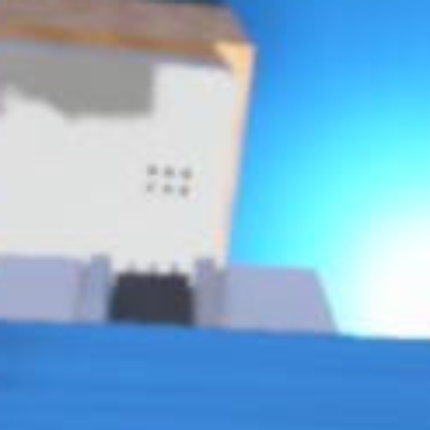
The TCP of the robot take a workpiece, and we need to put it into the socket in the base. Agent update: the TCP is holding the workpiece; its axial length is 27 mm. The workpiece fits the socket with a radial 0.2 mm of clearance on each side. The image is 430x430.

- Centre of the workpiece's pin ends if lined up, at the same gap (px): x=171, y=252
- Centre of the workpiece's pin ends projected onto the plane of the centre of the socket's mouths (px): x=152, y=199
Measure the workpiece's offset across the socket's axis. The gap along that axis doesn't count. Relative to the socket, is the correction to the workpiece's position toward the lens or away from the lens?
Toward the lens
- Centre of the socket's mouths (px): x=168, y=180
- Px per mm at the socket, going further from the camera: 6.5
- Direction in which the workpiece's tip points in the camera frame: [0.05, -0.36, 0.93]
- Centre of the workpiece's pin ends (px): x=152, y=275
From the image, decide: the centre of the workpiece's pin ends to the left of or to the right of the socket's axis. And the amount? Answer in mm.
Left, 2.4 mm
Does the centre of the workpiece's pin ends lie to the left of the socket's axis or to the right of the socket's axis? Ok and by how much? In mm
Left, 2.4 mm
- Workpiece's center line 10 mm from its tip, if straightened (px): x=152, y=307
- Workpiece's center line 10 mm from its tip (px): x=151, y=311
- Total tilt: 3 degrees
